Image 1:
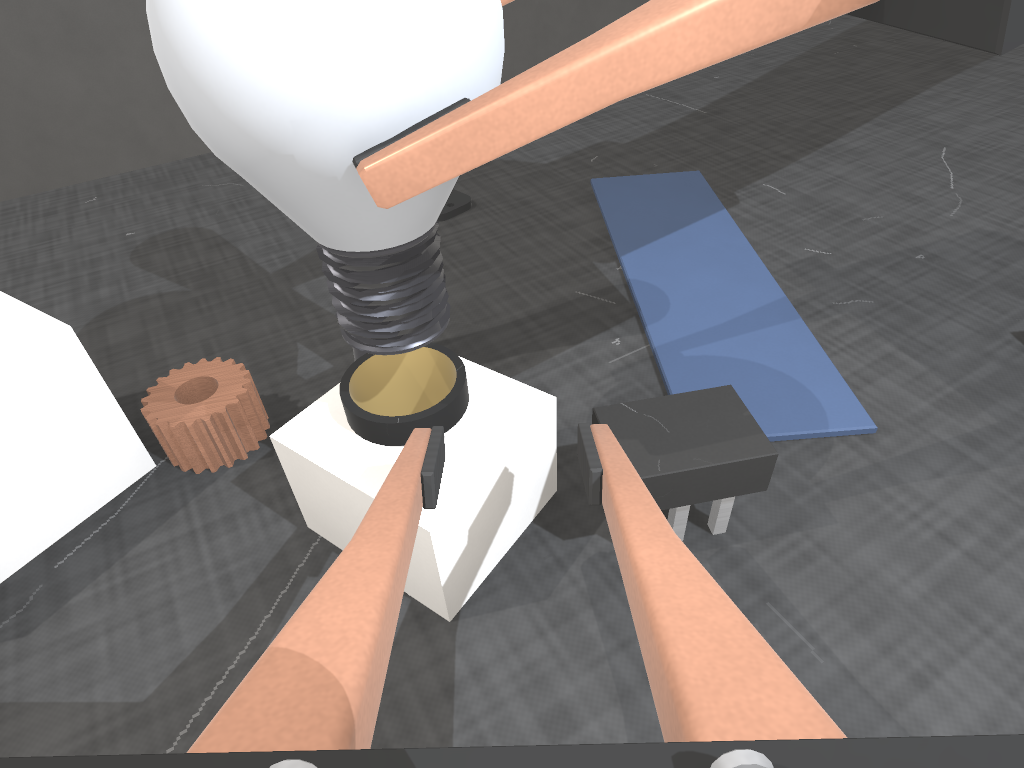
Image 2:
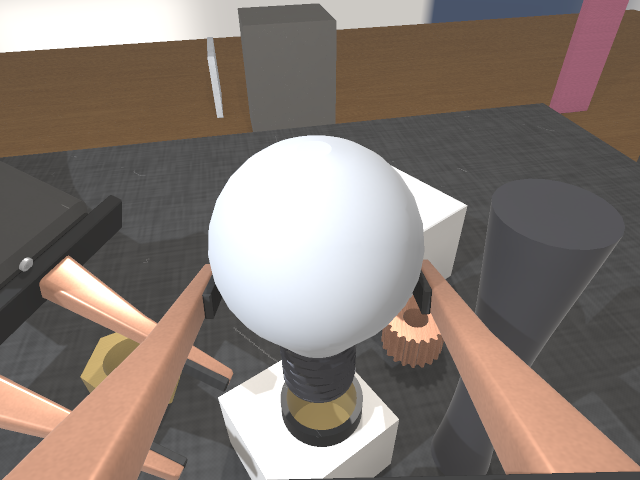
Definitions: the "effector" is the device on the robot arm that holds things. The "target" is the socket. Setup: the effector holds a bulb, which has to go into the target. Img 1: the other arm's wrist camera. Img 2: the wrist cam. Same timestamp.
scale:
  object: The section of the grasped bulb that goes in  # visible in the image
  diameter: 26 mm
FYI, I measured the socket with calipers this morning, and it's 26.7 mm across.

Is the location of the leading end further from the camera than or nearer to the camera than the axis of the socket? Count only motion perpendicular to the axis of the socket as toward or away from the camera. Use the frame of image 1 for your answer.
Nearer
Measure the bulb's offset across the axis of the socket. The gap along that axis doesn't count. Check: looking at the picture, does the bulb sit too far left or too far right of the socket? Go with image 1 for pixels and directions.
Too far right
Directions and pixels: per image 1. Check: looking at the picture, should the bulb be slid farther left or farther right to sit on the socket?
Farther left
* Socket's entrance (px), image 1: [403, 379]
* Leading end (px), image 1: [396, 323]
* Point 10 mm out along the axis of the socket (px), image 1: [396, 347]
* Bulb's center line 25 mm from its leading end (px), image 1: [375, 224]
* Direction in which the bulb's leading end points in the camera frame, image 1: [0.05, 0.75, 0.66]
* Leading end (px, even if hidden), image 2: [318, 371]
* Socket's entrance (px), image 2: [321, 395]
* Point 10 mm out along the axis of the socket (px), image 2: [321, 380]
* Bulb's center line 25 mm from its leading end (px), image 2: [317, 325]
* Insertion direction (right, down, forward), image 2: [0.01, 0.78, 0.62]
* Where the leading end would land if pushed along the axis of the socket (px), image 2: [319, 398]
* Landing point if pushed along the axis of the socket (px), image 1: [407, 379]
